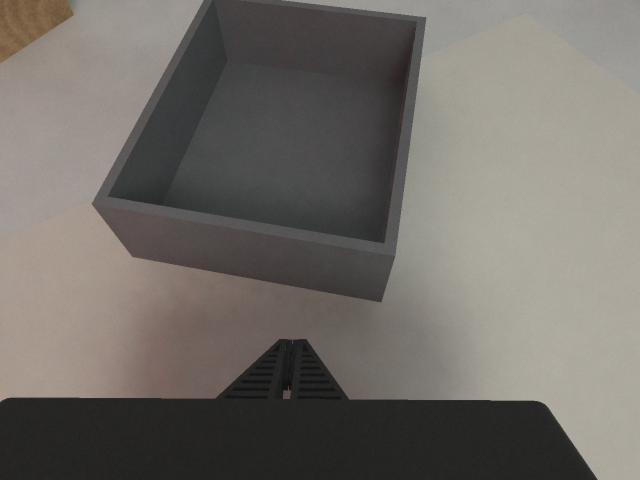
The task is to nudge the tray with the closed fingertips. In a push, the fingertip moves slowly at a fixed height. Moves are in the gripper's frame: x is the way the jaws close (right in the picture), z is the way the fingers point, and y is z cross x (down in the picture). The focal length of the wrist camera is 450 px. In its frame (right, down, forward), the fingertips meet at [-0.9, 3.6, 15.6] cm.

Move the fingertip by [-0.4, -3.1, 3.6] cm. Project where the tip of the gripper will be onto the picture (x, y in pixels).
[286, 227]

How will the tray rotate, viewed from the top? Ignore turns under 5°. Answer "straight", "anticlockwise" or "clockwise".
straight
